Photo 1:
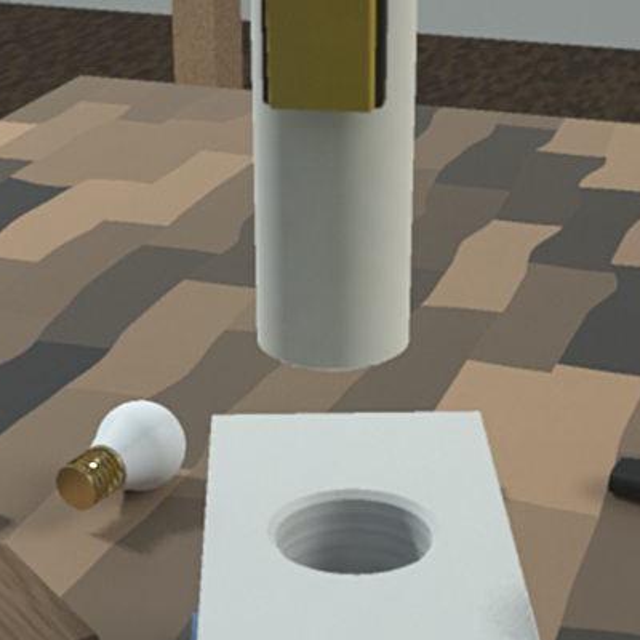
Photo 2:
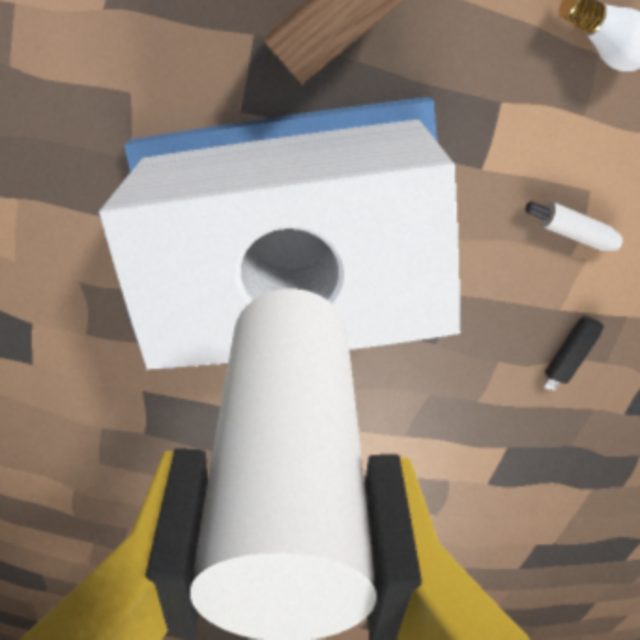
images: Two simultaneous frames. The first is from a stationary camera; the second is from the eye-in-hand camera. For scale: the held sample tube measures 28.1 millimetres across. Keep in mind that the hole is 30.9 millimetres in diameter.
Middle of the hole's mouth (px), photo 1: (353,529)
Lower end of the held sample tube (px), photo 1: (333,343)
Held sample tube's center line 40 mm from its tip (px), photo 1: (333,132)
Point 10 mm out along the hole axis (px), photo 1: (354,484)
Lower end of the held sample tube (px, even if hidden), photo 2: (290,335)
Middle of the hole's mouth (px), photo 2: (289,276)
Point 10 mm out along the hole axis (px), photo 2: (288,292)
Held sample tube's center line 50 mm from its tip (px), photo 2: (286,487)
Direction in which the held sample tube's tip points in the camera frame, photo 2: [0.00, -0.35, 0.94]
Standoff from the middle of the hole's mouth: 39.1 mm
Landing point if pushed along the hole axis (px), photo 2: (292,263)
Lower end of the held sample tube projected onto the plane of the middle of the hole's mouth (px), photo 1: (332,526)
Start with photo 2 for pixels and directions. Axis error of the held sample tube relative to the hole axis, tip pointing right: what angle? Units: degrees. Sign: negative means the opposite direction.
0.0
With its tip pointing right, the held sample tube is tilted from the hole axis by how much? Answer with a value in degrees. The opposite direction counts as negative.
0.0
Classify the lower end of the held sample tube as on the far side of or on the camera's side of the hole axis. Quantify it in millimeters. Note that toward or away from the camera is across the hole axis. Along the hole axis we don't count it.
Camera's side, 4.2 mm
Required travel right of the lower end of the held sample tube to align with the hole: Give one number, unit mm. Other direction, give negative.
-0.7
